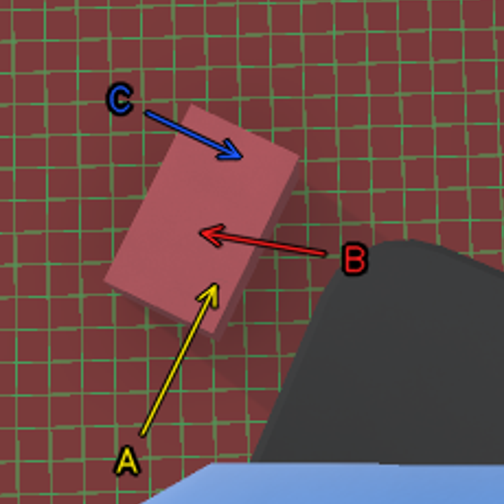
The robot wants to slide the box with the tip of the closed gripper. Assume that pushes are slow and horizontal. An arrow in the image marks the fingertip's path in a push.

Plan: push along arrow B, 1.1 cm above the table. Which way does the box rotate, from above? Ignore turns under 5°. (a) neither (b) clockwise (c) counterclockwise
a
